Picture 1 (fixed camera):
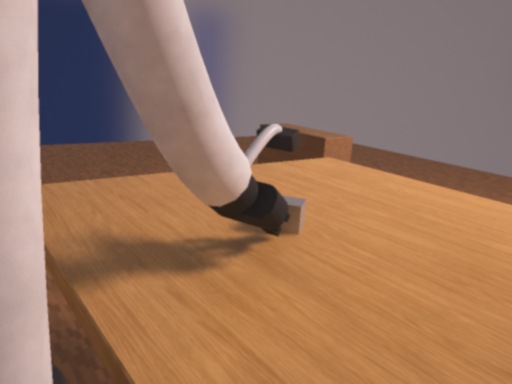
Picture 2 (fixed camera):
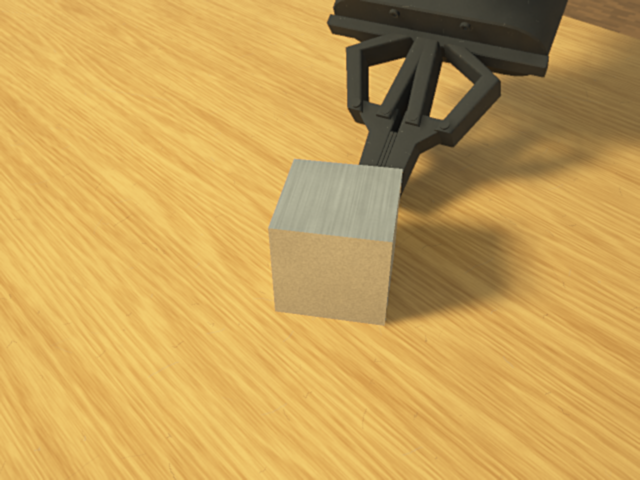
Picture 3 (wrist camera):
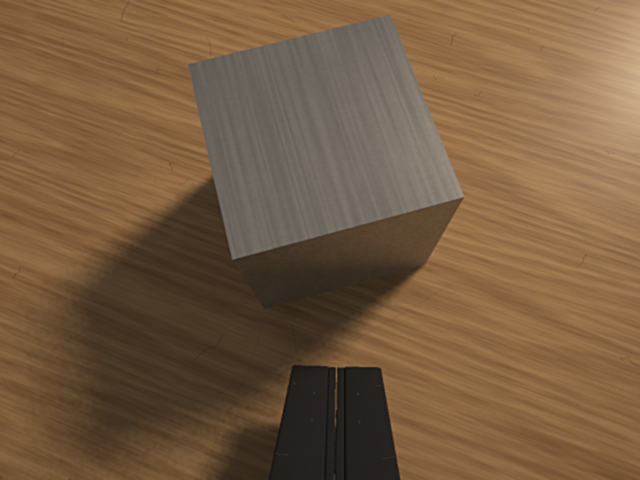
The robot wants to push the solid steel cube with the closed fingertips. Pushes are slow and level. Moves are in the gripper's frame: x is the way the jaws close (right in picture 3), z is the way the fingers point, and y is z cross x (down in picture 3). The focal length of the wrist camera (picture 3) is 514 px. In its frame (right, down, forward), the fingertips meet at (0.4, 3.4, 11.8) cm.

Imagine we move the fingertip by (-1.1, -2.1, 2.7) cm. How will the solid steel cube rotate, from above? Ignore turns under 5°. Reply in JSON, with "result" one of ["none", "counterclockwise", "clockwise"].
{"result": "clockwise"}
